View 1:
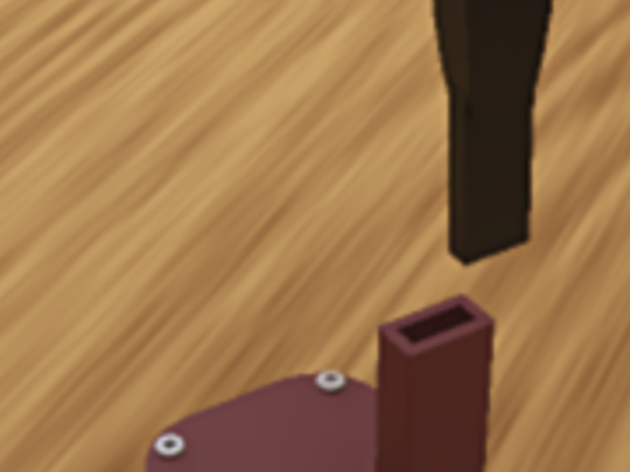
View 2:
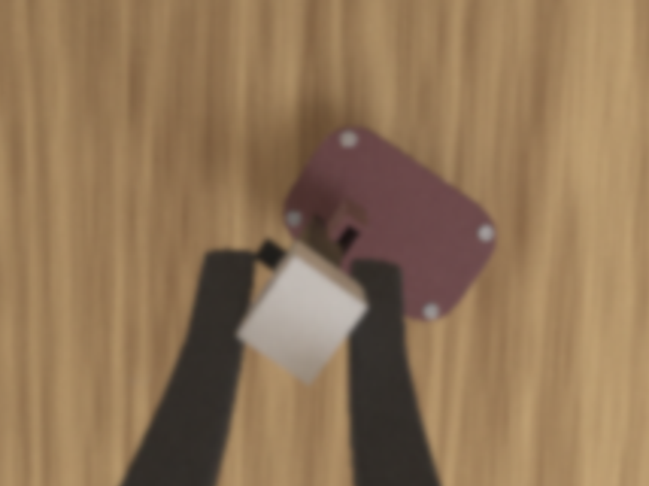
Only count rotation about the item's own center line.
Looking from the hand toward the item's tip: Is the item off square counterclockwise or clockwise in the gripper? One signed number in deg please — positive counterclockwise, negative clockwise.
-31
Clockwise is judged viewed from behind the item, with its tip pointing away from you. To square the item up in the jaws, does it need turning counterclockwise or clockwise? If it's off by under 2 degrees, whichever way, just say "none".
Counterclockwise
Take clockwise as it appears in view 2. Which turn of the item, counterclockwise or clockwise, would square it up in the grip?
Counterclockwise
